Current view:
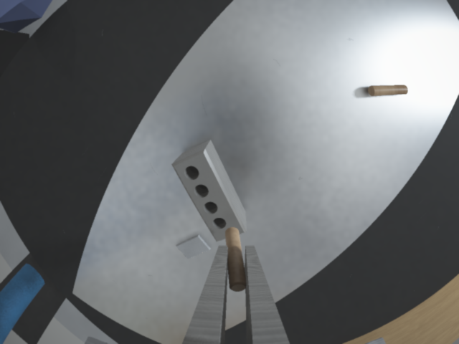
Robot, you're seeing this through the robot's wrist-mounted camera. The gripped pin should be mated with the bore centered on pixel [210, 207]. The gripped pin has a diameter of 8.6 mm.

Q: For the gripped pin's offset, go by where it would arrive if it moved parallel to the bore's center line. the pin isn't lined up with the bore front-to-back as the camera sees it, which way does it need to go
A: forward, toward the camera

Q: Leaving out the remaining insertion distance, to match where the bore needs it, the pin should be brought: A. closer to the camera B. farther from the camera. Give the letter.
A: A

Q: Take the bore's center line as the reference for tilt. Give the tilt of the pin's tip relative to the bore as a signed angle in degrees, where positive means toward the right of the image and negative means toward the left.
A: -6°

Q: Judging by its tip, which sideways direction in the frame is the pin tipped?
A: Left

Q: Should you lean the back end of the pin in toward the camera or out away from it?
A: toward

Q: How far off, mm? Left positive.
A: -15.0 mm

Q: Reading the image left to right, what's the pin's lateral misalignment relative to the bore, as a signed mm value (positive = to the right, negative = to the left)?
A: +15.0 mm
